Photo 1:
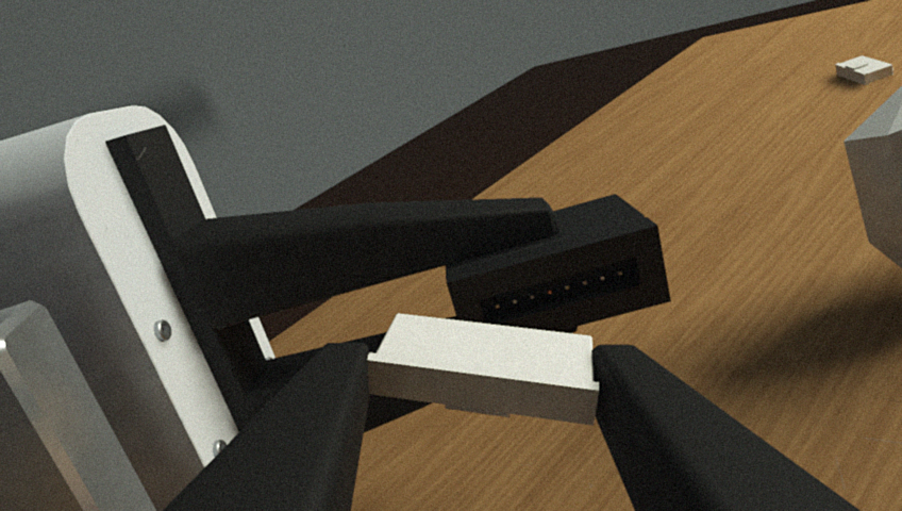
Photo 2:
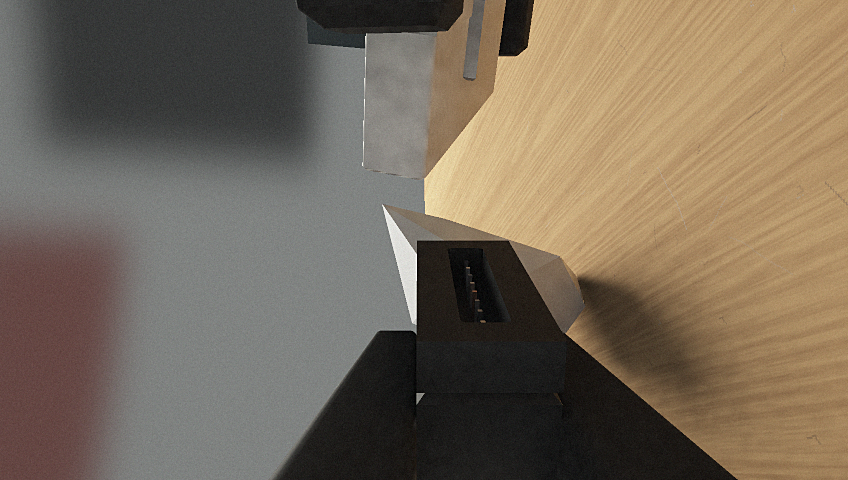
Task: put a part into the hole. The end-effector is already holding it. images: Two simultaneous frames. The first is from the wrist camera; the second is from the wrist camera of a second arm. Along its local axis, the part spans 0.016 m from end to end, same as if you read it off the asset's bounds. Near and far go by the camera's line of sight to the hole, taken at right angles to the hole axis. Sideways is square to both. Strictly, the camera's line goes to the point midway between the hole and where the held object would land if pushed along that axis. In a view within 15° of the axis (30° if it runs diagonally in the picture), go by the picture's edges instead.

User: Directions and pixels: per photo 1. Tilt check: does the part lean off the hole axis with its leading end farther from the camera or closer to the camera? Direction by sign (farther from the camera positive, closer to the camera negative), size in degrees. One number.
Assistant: -3
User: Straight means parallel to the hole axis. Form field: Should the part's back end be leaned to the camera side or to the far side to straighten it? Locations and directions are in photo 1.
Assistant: The back end should be leaned 3° to the camera side.
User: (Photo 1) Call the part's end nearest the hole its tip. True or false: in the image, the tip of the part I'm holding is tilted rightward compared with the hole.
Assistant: True
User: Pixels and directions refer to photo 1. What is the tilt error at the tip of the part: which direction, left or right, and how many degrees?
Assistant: Right, 15°
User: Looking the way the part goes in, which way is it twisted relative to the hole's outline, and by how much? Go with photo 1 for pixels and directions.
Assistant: Clockwise, 17°
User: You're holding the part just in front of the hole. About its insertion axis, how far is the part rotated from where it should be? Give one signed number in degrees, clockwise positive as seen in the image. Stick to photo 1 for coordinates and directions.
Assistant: +17°
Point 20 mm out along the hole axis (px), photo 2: [477, 159]
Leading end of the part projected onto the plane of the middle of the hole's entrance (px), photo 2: [438, 319]
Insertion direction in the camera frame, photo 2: [0.00, 0.96, 0.27]
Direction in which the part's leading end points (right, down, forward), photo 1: [0.20, -0.44, 0.87]
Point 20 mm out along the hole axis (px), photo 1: [580, 329]
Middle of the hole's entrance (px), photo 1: [559, 292]
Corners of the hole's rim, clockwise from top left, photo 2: [447, 248], [482, 248], [512, 322], [460, 322]
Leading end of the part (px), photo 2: [440, 123]
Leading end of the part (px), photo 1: [490, 338]
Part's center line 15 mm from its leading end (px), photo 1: [478, 388]
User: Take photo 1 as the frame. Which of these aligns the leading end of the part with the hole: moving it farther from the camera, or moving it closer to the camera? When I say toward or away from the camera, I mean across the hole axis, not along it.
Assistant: Farther
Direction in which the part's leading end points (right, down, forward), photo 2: [-0.07, 0.86, 0.50]
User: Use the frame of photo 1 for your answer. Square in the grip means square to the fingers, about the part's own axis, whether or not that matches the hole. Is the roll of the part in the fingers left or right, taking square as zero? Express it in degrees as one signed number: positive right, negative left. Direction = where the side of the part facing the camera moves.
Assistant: -1
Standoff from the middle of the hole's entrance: 26.7 mm
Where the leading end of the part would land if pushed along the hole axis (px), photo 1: [479, 287]
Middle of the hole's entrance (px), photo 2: [473, 278]
